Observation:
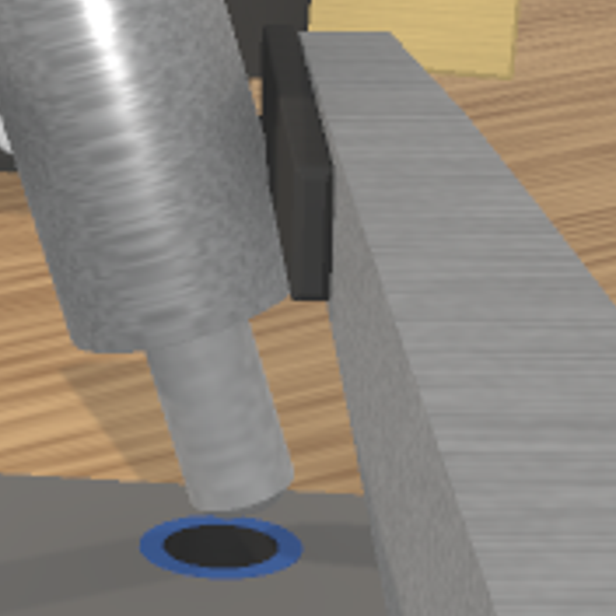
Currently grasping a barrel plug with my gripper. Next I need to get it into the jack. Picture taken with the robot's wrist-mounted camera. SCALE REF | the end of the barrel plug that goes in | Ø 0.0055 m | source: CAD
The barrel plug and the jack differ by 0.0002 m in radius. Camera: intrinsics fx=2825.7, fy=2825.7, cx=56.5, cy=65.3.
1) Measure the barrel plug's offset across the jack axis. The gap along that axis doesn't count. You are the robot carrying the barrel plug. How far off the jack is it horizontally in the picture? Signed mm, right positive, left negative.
+1.3 mm
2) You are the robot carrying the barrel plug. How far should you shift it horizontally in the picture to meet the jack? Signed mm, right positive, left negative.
-1.3 mm
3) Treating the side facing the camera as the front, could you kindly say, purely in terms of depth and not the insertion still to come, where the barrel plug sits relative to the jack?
Behind it
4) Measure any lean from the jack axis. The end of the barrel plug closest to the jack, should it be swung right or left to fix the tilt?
It should be swung left.
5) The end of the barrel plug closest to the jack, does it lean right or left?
It leans right.
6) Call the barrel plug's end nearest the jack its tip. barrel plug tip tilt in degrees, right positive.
17
